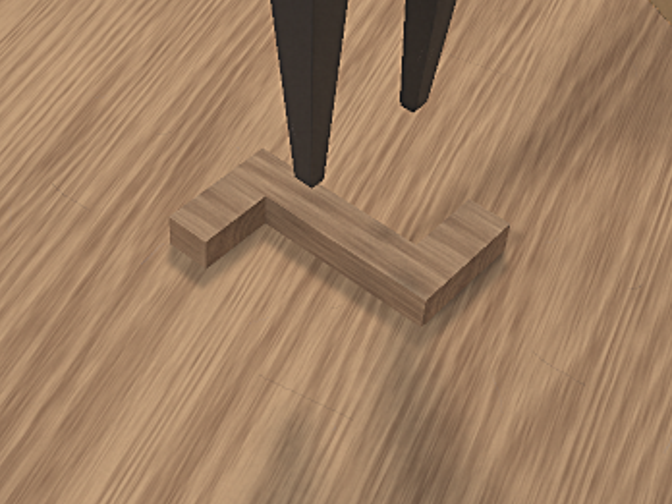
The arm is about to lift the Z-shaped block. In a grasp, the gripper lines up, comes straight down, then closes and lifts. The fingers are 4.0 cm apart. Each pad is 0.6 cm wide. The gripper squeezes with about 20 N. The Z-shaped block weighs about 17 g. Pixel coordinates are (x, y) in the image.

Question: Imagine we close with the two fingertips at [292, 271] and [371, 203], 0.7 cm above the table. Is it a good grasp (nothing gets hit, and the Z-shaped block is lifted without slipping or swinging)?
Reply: Yes
